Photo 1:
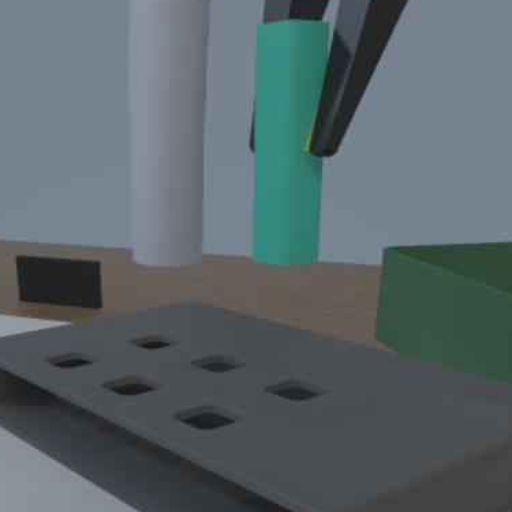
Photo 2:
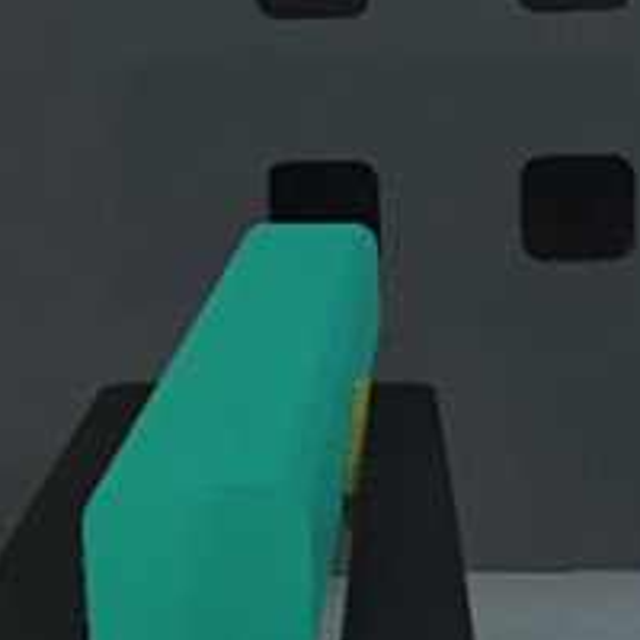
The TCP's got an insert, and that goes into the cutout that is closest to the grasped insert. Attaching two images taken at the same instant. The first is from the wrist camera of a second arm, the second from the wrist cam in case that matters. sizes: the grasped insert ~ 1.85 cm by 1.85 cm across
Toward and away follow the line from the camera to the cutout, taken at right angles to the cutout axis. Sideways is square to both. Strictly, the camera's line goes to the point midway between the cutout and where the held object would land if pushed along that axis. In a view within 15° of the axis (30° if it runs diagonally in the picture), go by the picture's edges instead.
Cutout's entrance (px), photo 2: (323, 217)
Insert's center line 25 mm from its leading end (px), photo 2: (285, 358)

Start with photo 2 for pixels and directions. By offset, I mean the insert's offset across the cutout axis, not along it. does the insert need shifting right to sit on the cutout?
no

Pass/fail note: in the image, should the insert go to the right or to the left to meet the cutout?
To the left
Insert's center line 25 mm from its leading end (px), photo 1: (287, 186)
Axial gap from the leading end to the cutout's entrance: 48 mm
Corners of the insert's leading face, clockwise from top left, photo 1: (248, 260), (285, 254), (322, 260), (284, 266)
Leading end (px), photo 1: (285, 260)
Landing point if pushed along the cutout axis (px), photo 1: (278, 388)
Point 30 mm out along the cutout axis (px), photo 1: (301, 311)
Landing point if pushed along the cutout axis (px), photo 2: (352, 194)
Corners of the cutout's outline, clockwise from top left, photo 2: (262, 163), (377, 160), (382, 270), (269, 273)
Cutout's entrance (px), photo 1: (296, 389)

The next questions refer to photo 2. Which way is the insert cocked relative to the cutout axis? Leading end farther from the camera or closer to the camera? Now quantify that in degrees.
1° farther

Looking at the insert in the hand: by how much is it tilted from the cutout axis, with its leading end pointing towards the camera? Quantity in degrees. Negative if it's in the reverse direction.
-1
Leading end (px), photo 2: (311, 287)
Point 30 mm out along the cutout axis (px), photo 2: (295, 272)

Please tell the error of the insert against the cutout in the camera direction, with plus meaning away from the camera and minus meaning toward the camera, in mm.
-6 mm

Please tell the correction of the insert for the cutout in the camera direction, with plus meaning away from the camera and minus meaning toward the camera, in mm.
+6 mm
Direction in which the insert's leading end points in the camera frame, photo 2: [0.00, -0.18, 0.98]

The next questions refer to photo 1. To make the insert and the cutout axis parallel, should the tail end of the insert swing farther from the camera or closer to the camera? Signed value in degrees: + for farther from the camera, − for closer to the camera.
-1

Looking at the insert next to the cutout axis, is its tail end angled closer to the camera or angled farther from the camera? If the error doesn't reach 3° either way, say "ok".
ok
